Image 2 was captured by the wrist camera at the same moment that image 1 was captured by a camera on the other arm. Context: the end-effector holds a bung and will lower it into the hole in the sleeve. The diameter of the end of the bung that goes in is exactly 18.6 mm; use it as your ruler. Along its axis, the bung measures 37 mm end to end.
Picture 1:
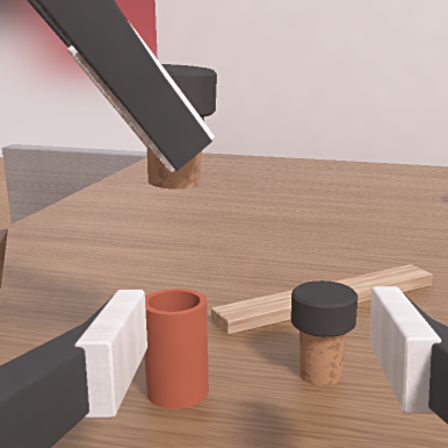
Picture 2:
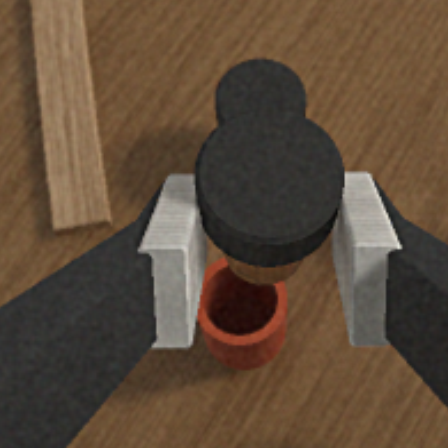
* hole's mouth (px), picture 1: [174, 300]
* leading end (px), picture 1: [173, 182]
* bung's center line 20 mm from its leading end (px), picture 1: [175, 122]
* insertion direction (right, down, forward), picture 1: [-0.01, 0.94, 0.35]
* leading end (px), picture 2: [264, 245]
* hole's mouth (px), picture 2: [240, 299]
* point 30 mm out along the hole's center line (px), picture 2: [235, 267]
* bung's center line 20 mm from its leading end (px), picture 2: [267, 209]
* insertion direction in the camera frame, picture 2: [-0.01, 0.40, 0.92]
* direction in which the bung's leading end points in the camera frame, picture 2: [-0.04, 0.44, 0.90]
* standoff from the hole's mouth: 46.1 mm
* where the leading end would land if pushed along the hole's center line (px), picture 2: [266, 298]
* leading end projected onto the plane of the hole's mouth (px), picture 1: [178, 307]

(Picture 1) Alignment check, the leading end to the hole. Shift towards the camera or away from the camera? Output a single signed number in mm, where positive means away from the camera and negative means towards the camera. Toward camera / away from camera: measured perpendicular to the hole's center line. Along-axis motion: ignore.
6.5

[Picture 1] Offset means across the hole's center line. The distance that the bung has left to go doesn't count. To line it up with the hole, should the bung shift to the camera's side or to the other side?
the other side

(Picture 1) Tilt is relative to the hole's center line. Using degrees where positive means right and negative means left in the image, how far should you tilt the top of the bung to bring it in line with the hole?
-3°

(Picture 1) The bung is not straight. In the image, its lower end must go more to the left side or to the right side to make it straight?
right

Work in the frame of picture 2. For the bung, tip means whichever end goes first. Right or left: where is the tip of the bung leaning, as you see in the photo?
left

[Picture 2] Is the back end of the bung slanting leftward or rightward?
It slants rightward.
